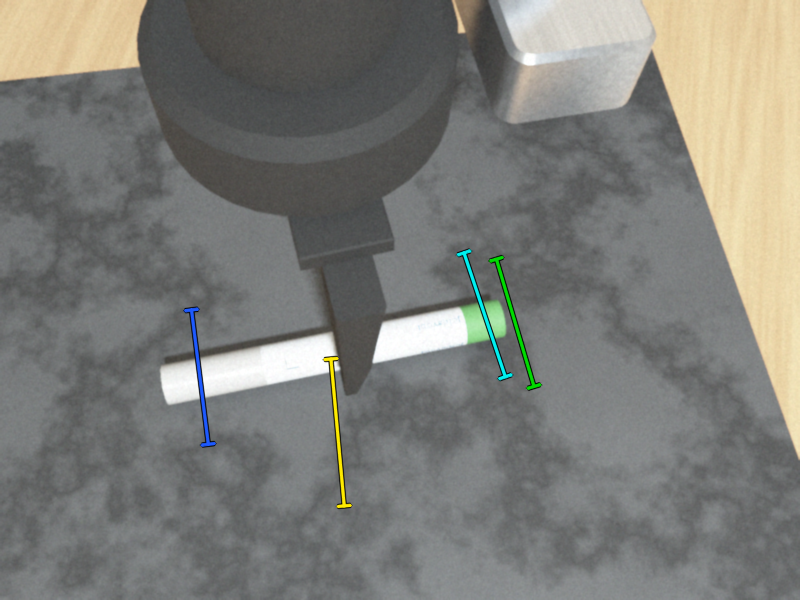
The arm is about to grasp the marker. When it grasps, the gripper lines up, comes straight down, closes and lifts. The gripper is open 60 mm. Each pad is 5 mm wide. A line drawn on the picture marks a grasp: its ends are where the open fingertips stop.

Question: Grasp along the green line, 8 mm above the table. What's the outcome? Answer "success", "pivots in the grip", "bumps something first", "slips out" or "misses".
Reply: misses
